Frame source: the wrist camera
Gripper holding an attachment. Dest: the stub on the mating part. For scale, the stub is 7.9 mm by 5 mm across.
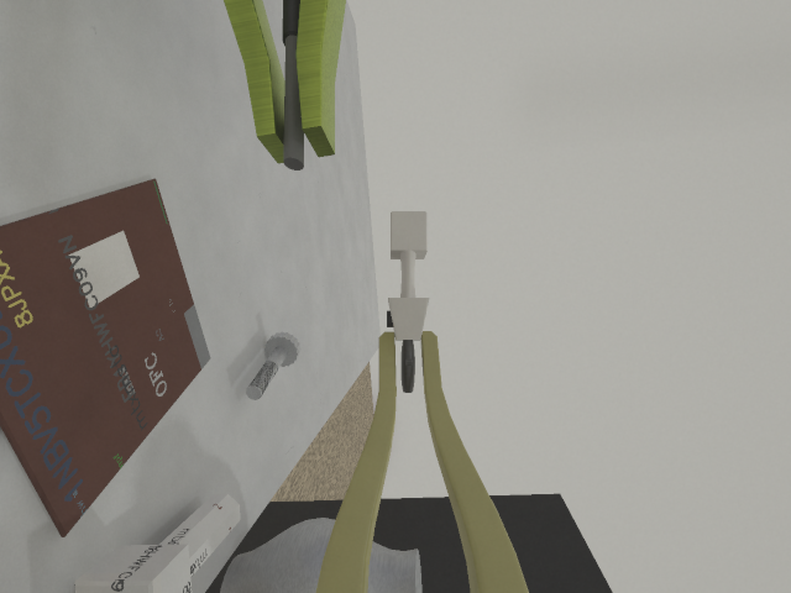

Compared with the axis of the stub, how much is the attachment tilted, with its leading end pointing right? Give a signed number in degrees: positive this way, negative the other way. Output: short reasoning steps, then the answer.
Leading end at [408, 217]
50 mm back along its center line: [407, 391]
If it were straight, that would be at [412, 391]
The difference has a component of 3.9 px left
At about 3.57 px/mm, that's 3.9 / 3.57 = 1.1 mm
Its rear end leans asin(1.1 / 50) = 1° that way, so its leading end points right
Final answer: 1
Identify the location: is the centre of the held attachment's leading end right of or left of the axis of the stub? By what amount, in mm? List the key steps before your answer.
Leading end at [408, 217], stub at [293, 164]
Gap along the axis ≈ 11.1 mm
Pushed straight on, it lands at [407, 181]
Its miss has a component of 112.9 px right
Scale that way ≈ 3.55 px/mm
Offset = 112.9 / 3.55 = 31.8 mm
Final answer: 31.8 mm right
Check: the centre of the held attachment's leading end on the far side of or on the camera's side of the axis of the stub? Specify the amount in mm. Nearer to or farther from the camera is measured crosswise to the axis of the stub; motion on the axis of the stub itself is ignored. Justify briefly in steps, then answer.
Leading end at [408, 217], stub at [293, 164]
Gap along the axis ≈ 11.1 mm
Pushed straight on, it lands at [407, 181]
Its miss has a component of 15.8 px away from the camera
Scale that way ≈ 1.48 px/mm
Offset = 15.8 / 1.48 = 10.7 mm
Final answer: 10.7 mm to the far side
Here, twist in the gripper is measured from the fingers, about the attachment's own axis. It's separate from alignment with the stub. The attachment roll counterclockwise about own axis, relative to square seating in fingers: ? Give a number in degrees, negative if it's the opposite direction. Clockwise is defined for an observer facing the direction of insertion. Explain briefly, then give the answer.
Across its leading end, its midline runs from [390, 217] to [425, 217]
Square in the fingers, that would run from [390, 217] to [425, 217]
So it's rolled about 0°
Final answer: 0
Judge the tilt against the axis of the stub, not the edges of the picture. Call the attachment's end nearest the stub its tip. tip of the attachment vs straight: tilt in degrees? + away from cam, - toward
-3°
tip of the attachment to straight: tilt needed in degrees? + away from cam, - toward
+3°
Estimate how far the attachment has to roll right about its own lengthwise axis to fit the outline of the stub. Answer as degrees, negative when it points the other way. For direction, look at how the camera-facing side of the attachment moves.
-6
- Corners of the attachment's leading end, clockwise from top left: [390, 210], [427, 211], [423, 223], [390, 223]
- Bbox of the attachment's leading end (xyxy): [390, 210, 427, 223]
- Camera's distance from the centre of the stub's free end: 13.1 cm
